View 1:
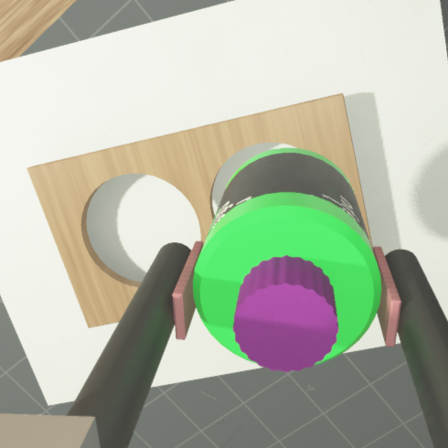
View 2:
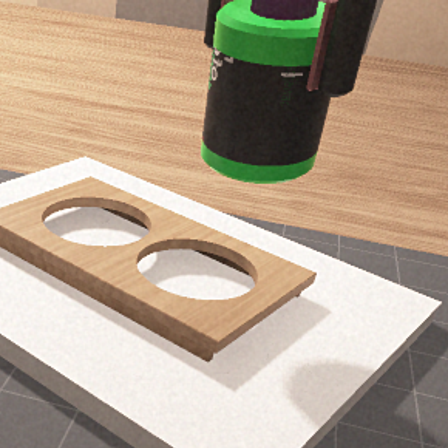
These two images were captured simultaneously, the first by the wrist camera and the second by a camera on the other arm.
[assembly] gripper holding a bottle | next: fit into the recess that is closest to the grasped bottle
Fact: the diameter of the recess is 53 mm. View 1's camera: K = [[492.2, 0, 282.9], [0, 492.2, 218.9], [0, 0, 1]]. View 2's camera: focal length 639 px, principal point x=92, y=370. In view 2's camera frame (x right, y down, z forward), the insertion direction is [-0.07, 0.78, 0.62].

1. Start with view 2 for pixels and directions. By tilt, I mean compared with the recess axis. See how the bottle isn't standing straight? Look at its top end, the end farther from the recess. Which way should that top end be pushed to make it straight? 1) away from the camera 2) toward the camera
1

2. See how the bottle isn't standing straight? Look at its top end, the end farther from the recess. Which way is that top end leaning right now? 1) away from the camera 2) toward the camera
2

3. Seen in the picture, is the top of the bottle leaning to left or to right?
left

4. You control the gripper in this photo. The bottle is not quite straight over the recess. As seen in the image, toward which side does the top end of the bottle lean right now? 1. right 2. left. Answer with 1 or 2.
2

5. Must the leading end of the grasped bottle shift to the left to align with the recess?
yes

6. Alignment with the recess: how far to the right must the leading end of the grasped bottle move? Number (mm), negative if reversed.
-14

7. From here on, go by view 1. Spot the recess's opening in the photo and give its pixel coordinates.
x=271, y=204

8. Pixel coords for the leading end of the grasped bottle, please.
x=289, y=211

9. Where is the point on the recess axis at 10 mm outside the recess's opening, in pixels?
x=269, y=211

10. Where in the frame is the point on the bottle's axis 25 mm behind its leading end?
x=288, y=245

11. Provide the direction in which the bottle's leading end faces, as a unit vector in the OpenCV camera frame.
[0.02, -0.39, 0.92]

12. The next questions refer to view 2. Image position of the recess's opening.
x=196, y=267

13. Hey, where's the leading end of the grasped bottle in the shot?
x=256, y=160

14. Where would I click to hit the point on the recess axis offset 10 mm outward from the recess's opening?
x=201, y=246

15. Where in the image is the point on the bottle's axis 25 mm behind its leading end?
x=268, y=94

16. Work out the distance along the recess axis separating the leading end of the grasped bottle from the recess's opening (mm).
49

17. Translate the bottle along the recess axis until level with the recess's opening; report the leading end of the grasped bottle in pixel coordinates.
x=230, y=270

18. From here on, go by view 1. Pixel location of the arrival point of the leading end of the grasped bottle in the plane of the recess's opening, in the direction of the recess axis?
x=293, y=178
